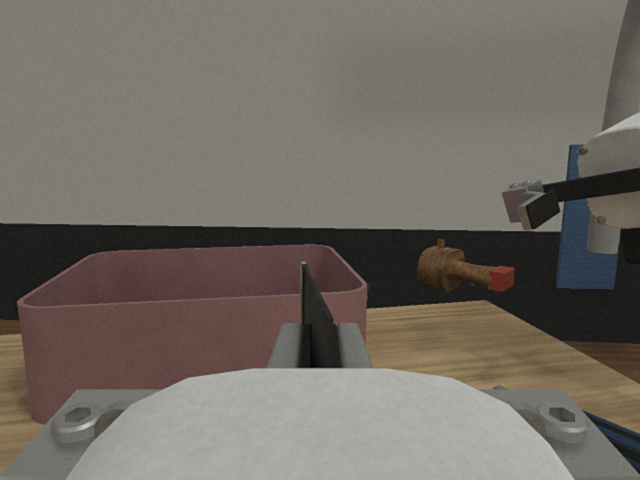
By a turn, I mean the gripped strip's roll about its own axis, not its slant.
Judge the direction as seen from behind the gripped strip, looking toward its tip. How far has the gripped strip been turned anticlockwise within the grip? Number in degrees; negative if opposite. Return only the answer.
-1
